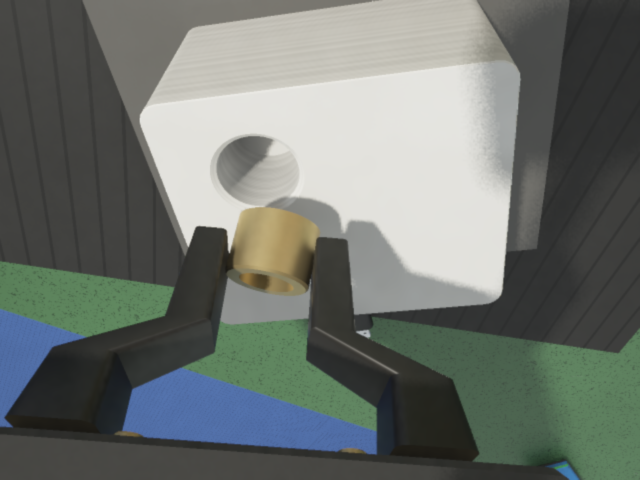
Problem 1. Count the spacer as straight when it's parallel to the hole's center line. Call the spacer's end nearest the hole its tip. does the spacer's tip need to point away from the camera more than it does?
yes
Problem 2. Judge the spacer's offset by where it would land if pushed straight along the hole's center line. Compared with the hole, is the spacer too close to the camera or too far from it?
Too far
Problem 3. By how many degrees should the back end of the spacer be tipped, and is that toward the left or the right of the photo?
4°, toward the right.
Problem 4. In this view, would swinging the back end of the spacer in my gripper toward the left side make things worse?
Yes
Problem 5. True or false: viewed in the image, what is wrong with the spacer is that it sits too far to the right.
True
